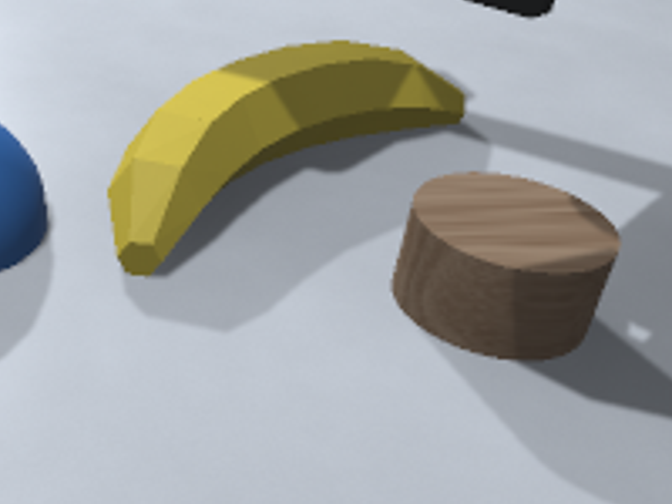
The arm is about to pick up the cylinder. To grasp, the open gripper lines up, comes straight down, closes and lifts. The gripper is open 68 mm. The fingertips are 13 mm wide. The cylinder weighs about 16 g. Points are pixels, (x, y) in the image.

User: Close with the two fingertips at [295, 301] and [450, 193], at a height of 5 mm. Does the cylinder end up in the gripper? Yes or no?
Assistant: No
